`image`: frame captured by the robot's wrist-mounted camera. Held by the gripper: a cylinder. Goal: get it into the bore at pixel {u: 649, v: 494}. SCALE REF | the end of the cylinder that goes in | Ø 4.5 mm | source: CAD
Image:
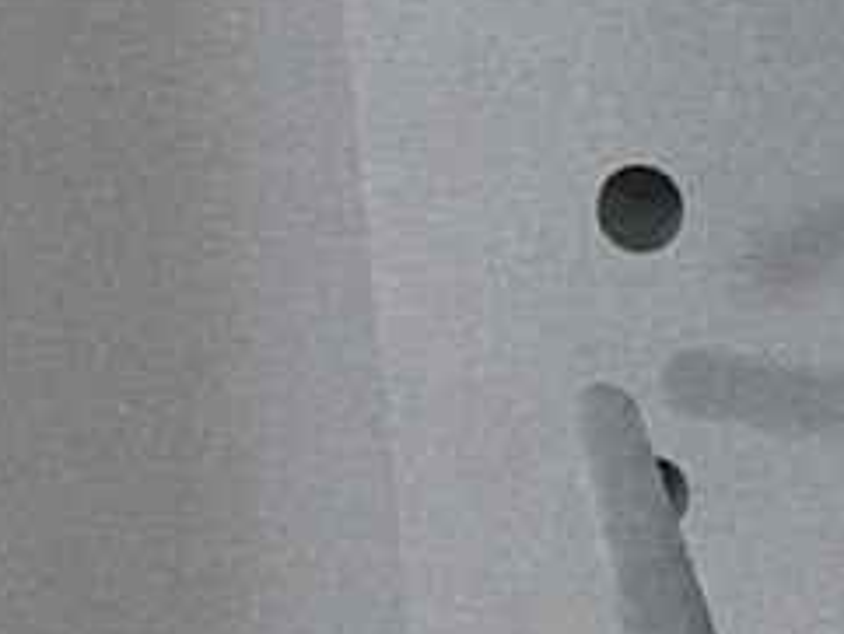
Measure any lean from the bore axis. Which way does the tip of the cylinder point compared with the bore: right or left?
Left
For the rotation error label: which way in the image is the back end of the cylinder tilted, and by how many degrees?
Right, 10°
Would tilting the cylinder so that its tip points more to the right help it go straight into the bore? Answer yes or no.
yes
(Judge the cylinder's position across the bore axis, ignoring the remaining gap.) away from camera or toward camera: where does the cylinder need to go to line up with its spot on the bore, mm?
away from camera, 8.4 mm
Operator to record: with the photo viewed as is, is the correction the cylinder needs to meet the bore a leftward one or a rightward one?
Rightward
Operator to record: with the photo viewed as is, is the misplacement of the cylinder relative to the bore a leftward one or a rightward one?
Leftward
